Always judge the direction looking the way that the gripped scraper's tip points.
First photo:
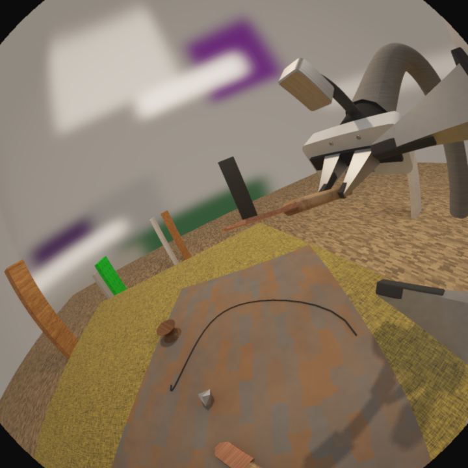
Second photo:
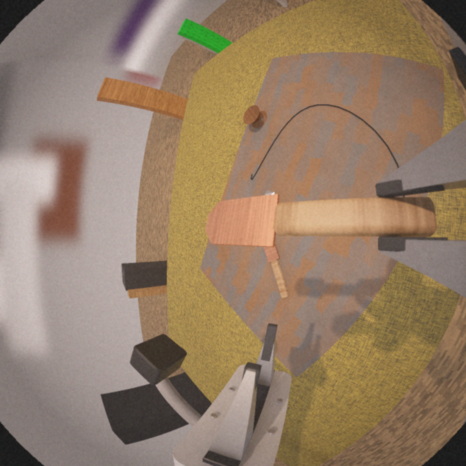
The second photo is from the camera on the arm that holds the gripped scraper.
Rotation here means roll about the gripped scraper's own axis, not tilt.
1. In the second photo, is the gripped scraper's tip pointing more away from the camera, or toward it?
Away

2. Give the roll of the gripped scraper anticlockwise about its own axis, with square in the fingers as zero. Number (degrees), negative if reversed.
-15

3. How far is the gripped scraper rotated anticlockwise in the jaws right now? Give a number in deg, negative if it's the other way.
-15
